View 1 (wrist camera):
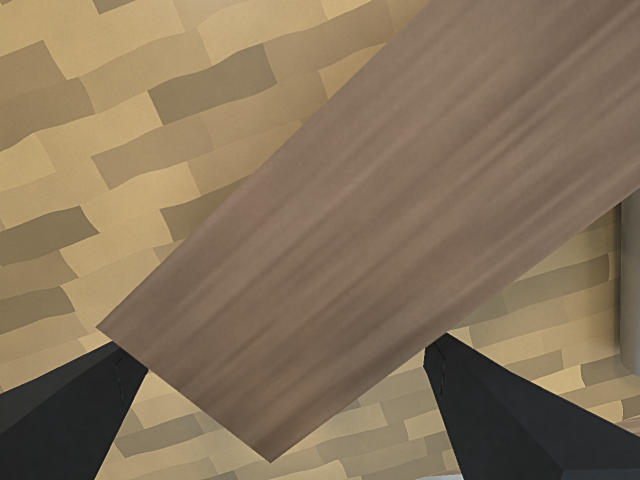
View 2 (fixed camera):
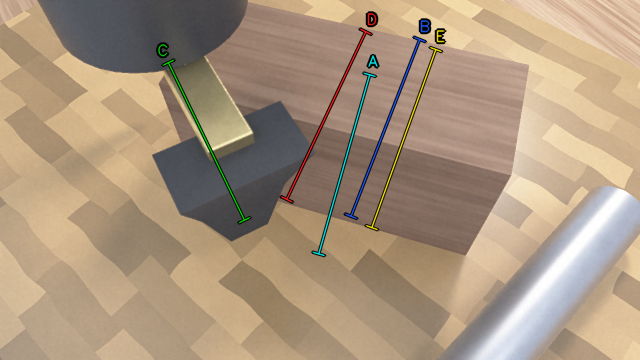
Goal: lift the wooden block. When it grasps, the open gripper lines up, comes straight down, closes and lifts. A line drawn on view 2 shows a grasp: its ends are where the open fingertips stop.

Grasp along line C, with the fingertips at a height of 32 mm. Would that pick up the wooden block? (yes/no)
no
